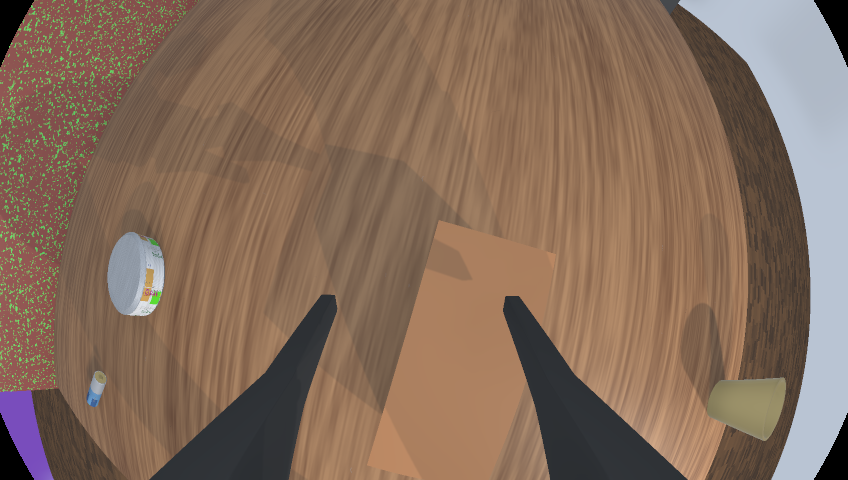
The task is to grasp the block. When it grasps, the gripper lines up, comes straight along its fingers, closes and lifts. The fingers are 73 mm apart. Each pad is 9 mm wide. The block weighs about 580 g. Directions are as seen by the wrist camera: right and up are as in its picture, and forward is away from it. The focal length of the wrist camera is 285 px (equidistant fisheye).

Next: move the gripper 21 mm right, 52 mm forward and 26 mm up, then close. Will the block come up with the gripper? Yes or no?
No

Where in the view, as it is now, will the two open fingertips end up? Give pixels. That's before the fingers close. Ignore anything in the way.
[395, 242] and [514, 242]

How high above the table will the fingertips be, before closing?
44 mm

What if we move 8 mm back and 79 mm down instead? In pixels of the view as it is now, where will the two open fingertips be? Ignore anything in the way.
[346, 453] and [494, 454]

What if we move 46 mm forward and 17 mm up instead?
[359, 256] and [483, 257]

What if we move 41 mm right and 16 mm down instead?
[430, 339] and [580, 330]

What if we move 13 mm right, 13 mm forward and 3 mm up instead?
[370, 291] and [522, 291]

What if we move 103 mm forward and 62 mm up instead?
[375, 195] and [468, 196]

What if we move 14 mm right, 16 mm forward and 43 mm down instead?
[376, 375] and [515, 372]

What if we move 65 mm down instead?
[347, 425] and [493, 425]
